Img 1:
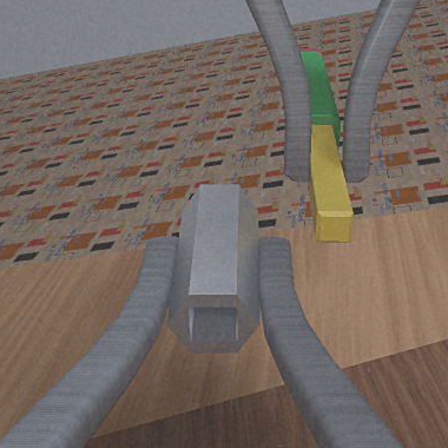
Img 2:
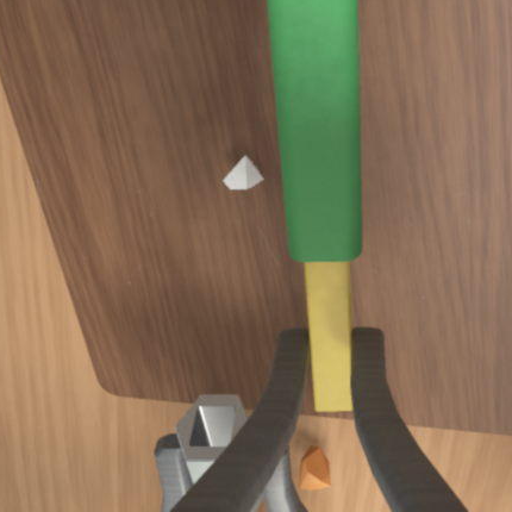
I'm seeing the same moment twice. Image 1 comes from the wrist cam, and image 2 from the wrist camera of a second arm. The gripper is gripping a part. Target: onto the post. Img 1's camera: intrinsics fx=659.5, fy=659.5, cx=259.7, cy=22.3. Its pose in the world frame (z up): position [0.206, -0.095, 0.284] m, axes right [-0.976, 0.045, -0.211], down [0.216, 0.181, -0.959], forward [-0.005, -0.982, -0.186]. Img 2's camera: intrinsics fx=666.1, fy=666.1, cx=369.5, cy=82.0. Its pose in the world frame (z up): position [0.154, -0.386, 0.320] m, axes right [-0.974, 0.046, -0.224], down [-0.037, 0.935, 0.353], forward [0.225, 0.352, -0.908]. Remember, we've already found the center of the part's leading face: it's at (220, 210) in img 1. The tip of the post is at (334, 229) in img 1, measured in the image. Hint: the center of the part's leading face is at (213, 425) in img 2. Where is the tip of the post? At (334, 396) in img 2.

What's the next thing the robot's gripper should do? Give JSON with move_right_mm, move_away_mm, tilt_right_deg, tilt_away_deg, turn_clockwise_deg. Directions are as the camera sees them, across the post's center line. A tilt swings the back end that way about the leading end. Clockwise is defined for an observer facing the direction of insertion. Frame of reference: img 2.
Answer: {"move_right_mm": 30.3, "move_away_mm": -0.3, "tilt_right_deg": -2, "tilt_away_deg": -6, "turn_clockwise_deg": 1}
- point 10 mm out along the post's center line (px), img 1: (339, 253)
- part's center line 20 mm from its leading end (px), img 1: (216, 269)
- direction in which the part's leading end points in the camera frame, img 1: [-0.01, -0.41, 0.91]
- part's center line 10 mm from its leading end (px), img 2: (219, 446)
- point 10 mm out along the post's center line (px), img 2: (336, 422)
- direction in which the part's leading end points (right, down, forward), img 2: [-0.02, -0.82, -0.57]
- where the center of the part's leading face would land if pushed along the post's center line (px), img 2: (212, 421)
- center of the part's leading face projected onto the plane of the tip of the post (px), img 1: (220, 206)
